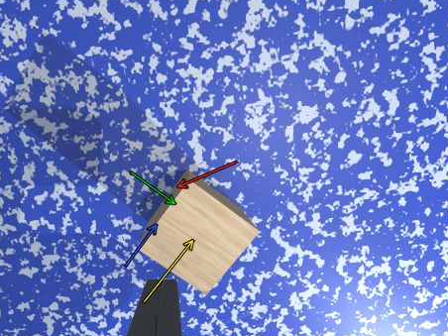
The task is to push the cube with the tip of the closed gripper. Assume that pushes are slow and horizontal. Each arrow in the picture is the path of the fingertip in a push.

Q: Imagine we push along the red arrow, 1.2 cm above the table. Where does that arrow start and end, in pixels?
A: From (236, 162) to (178, 186)

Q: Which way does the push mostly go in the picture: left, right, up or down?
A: left

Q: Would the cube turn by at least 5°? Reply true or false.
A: true
